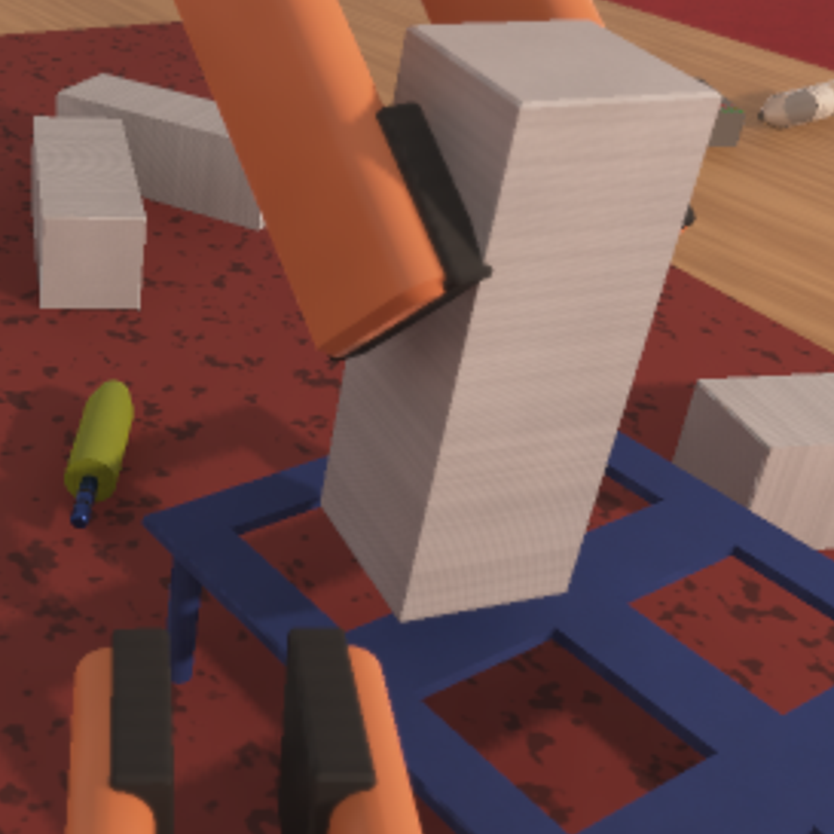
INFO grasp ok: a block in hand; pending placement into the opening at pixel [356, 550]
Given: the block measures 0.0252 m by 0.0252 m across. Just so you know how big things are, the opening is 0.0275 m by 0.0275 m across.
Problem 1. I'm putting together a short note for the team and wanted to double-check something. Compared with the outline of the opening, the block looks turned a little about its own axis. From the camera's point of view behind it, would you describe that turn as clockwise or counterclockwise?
Clockwise
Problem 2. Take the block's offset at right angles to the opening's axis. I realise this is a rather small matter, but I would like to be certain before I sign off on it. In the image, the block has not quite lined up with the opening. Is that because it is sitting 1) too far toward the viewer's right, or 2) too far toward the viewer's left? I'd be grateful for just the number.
1
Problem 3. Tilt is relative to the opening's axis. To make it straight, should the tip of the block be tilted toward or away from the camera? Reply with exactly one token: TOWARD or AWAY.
TOWARD
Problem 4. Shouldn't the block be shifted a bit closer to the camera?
No
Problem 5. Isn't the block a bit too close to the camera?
Yes
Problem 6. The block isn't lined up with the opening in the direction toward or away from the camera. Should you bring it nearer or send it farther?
Farther
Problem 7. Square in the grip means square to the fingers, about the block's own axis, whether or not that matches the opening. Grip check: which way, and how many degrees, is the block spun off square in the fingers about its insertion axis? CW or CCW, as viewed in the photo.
CW 15°
